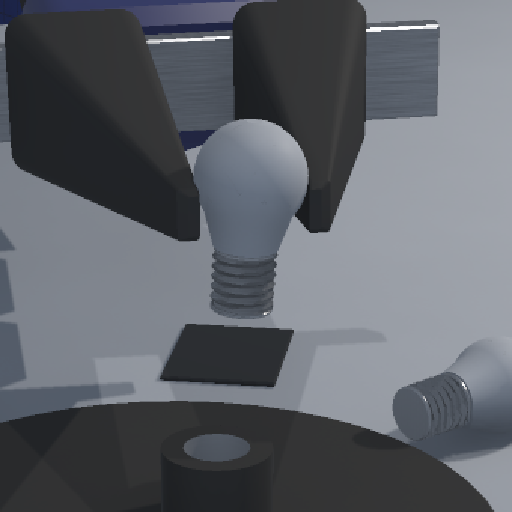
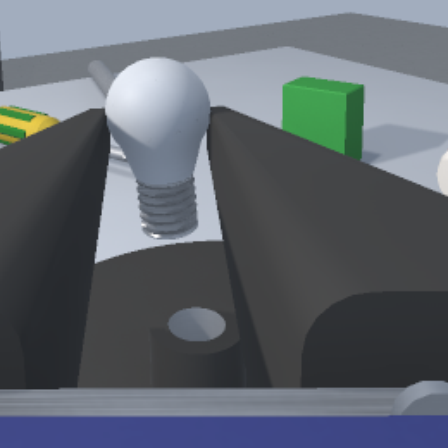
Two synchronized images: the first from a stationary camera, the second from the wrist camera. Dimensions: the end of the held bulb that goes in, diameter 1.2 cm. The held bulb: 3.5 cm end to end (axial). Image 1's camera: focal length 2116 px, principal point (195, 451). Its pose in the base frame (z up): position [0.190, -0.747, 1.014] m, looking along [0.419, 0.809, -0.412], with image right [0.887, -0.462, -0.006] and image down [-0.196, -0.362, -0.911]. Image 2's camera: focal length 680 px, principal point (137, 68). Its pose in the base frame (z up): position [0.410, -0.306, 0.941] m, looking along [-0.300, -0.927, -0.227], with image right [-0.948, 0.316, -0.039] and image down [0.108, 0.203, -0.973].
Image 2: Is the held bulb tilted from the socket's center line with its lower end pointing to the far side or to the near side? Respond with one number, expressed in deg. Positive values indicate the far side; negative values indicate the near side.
0
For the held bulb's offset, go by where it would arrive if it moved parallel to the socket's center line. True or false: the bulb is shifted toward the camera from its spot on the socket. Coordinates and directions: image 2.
True
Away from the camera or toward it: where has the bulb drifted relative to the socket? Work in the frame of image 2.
Toward it
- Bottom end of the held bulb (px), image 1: (240, 309)
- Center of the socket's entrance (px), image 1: (216, 447)
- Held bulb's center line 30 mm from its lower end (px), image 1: (252, 150)
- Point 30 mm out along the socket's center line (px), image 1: (216, 296)
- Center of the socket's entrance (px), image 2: (196, 323)
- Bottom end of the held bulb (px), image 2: (170, 227)
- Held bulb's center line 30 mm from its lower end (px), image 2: (155, 85)
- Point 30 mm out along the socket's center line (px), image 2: (193, 196)
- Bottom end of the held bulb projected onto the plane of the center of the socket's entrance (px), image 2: (173, 337)
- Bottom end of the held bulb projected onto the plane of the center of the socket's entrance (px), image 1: (240, 435)
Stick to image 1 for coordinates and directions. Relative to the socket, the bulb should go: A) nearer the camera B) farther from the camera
A
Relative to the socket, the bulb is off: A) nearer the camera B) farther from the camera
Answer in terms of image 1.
B
